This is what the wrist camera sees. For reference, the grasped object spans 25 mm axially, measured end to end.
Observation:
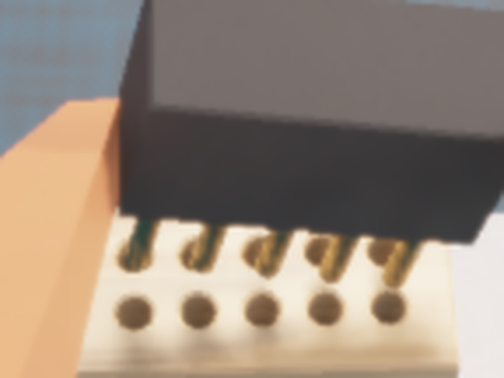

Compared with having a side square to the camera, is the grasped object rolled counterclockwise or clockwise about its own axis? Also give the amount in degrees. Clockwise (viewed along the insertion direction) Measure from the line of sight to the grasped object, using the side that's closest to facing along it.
counterclockwise, 21°
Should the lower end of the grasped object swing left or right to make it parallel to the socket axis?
right
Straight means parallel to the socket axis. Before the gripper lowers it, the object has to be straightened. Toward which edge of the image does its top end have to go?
Left
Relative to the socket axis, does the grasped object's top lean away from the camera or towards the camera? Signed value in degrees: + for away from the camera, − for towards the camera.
3
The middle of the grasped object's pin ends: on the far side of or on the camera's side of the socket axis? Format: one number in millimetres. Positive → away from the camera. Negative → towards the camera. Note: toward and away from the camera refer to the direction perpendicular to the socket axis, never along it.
0.3
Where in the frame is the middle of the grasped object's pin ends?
[266, 239]
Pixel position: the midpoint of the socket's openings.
[260, 280]
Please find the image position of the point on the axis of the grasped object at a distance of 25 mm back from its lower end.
[340, 58]
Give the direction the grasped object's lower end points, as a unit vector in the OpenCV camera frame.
[-0.22, 0.55, 0.81]
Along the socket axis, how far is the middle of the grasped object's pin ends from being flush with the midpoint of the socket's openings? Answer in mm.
6.4 mm
